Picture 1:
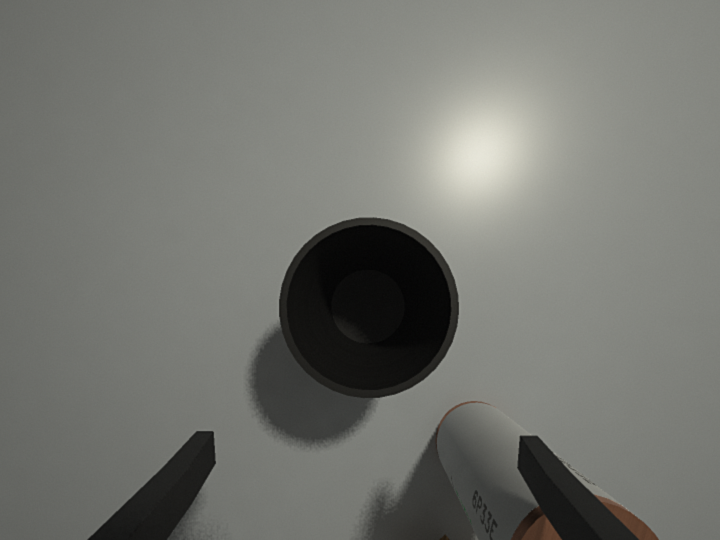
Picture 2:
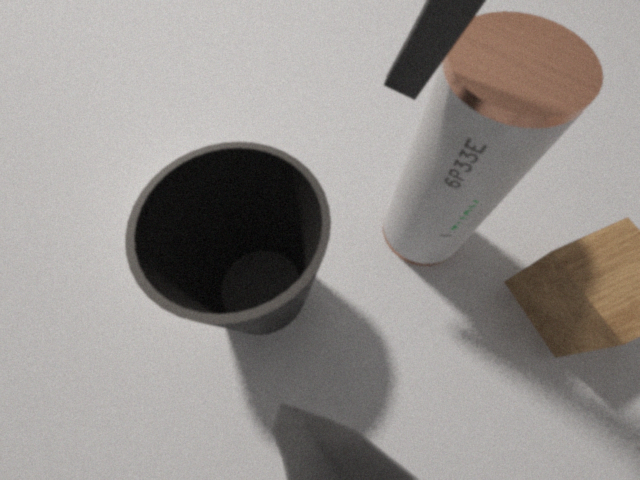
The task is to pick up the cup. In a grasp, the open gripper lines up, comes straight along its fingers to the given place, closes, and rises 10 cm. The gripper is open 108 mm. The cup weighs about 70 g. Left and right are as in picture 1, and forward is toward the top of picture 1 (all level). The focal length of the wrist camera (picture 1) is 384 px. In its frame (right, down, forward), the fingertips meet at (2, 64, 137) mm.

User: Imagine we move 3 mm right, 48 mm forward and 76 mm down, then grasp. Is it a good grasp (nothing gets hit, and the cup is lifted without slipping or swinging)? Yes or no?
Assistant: Yes

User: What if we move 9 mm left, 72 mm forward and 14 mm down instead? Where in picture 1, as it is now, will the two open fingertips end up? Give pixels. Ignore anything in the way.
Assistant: (213, 254) and (477, 255)

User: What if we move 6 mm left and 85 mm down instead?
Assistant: (263, 394) and (450, 396)

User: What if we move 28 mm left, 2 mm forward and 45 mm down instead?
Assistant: (194, 410) and (421, 412)

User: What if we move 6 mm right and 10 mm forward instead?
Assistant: (232, 419) and (534, 423)

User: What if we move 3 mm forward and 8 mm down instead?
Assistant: (223, 432) and (509, 436)

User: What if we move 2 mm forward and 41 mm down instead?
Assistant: (249, 410) and (483, 413)

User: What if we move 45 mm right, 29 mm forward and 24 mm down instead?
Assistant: (345, 357) and (601, 360)

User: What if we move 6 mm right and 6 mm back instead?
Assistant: (230, 464) and (535, 469)
